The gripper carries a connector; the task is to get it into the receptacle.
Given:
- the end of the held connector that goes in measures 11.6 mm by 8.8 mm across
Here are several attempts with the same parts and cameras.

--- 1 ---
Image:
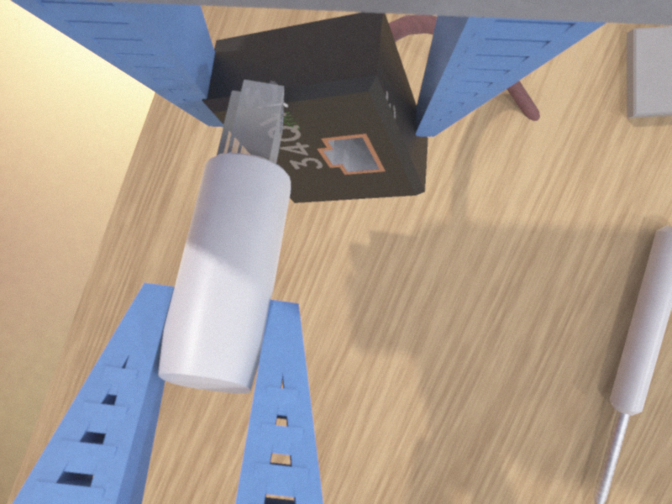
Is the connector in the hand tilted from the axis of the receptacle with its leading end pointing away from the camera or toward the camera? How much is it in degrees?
2° away
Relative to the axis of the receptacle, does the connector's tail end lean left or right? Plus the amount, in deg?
1° left
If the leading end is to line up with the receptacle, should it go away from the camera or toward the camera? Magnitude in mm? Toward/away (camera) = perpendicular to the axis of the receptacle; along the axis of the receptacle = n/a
14 mm away
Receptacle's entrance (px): (354, 155)
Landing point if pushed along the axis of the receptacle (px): (266, 97)
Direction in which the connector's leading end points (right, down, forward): [0.12, -0.92, 0.38]

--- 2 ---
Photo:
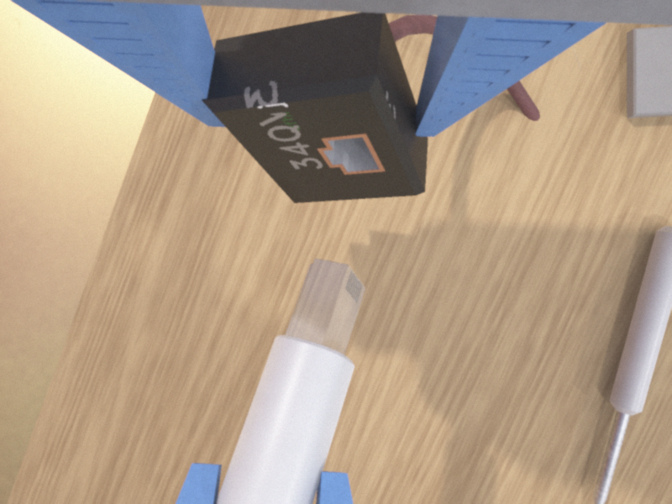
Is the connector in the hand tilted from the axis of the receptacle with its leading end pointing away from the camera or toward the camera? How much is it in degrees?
2° toward
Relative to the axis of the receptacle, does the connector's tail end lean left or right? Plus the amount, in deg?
11° left
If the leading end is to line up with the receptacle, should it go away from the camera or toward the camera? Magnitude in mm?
0 mm
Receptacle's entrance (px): (354, 155)
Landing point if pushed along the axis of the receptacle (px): (354, 155)
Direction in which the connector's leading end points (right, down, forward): [0.31, -0.90, 0.31]

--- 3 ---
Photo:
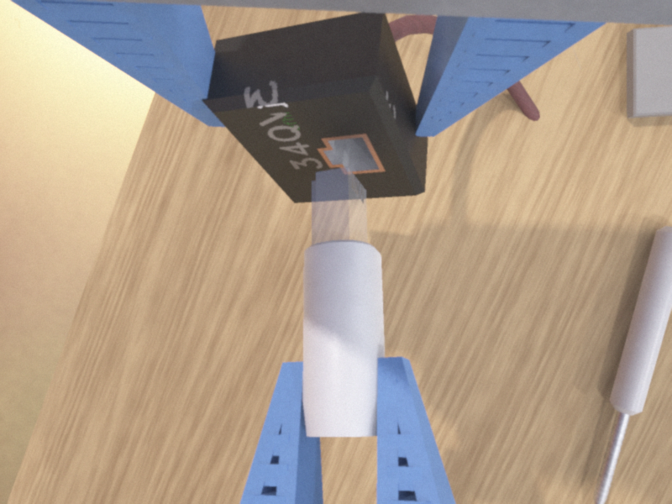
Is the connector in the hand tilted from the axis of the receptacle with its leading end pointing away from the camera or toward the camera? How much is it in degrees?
3° toward
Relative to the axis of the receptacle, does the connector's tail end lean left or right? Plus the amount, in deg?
7° right
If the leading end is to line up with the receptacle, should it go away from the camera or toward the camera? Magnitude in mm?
1 mm toward
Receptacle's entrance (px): (354, 155)
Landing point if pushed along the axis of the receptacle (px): (344, 156)
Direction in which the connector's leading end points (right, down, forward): [-0.01, -0.95, 0.30]

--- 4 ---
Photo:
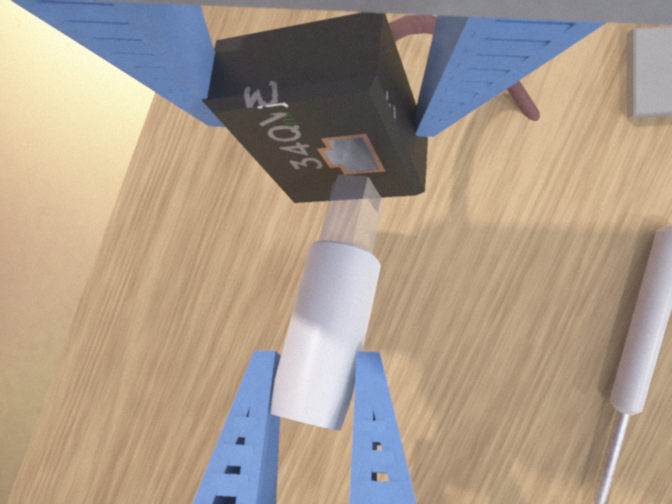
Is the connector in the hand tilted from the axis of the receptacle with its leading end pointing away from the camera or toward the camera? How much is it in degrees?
4° toward
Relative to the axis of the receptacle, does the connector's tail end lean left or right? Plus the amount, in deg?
7° left
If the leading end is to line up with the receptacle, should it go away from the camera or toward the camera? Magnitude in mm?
6 mm toward
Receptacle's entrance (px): (354, 155)
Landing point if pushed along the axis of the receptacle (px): (363, 171)
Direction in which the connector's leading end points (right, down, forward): [0.23, -0.93, 0.29]

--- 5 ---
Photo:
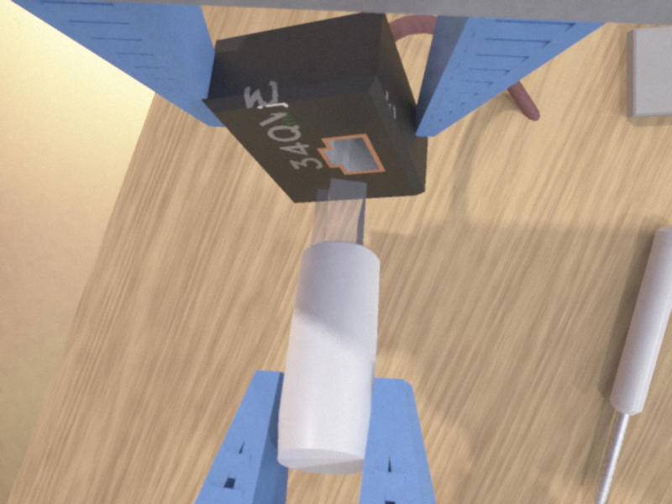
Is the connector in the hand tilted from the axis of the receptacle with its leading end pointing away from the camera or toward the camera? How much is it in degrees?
14° away
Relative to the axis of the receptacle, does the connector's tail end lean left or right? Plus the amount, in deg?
1° right
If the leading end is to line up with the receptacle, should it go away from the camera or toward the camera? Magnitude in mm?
2 mm away
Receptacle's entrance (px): (354, 155)
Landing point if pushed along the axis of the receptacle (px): (350, 150)
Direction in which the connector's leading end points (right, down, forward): [0.08, -0.82, 0.57]

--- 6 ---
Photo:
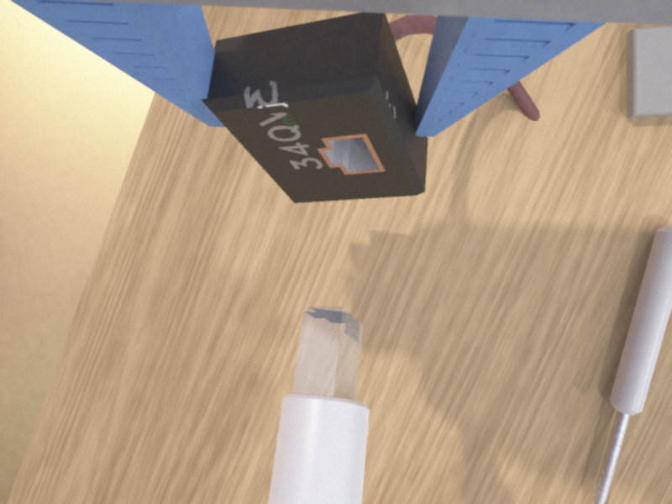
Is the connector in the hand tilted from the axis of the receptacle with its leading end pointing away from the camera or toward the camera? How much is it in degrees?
0°
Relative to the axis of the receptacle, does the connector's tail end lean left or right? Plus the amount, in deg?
0°
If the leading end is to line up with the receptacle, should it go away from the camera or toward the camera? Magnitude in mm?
0 mm
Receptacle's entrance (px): (354, 155)
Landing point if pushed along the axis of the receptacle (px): (354, 155)
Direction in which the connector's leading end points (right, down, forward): [0.11, -0.93, 0.35]
